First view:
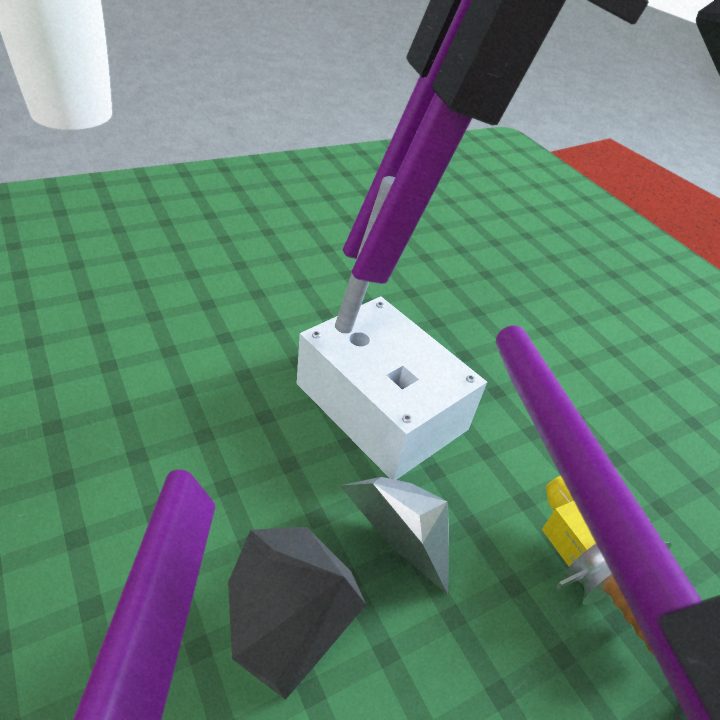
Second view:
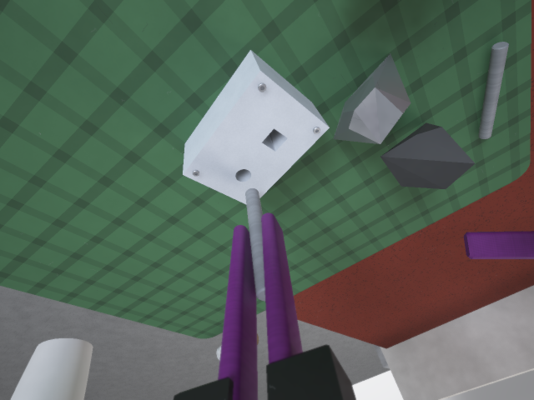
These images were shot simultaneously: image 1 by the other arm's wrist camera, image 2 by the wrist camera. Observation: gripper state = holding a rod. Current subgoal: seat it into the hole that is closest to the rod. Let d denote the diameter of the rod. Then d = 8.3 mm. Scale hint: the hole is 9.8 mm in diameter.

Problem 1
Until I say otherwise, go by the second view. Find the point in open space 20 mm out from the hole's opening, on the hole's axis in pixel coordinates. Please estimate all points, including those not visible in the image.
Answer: (247, 197)
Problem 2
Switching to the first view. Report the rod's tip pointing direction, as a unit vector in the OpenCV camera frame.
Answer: [-0.28, 0.70, 0.65]
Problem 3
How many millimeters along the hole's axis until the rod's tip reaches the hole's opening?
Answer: 8.2 mm
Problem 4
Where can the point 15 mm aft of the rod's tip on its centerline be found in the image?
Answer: (351, 303)
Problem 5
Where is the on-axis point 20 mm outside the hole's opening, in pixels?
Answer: (364, 306)
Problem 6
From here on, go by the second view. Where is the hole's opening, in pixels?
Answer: (243, 175)
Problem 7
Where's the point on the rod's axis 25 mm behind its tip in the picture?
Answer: (255, 218)
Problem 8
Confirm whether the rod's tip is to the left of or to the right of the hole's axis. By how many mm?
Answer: 3.1 mm right
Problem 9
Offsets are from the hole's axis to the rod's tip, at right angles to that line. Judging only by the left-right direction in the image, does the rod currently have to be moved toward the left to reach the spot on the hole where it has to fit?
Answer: Yes
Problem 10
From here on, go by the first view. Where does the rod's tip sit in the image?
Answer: (343, 328)
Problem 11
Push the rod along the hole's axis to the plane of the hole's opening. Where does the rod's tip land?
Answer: (341, 341)
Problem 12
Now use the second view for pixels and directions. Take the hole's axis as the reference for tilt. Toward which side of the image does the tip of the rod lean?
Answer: Right
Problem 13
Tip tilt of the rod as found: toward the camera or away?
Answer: As found, the tip is tilted 9° away from the camera.
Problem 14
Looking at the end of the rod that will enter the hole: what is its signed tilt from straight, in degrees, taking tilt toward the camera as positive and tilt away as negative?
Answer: -9°
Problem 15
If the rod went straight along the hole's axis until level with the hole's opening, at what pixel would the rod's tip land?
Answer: (250, 184)
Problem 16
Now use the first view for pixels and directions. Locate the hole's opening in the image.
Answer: (359, 339)
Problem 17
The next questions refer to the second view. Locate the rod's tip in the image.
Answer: (252, 193)
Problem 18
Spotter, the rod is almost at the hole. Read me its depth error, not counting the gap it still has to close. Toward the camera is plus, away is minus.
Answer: -8.3 mm
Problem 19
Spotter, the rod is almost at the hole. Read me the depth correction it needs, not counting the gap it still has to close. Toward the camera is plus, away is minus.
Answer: +8.3 mm
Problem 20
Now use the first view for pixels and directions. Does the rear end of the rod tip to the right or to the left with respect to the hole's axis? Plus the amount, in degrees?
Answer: 9° right
